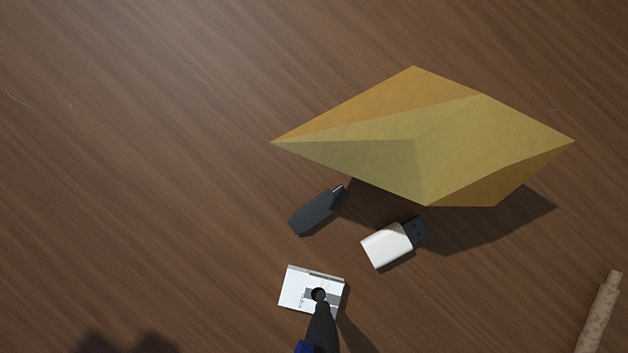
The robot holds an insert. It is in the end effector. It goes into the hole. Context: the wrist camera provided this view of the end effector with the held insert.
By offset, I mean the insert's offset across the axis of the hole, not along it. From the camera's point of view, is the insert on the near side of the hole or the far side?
The far side.

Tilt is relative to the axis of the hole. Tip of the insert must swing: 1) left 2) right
1

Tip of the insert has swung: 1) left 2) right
2

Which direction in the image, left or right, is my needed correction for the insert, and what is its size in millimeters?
Left, 1.9 mm

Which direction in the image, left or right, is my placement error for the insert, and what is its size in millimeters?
Right, 1.9 mm
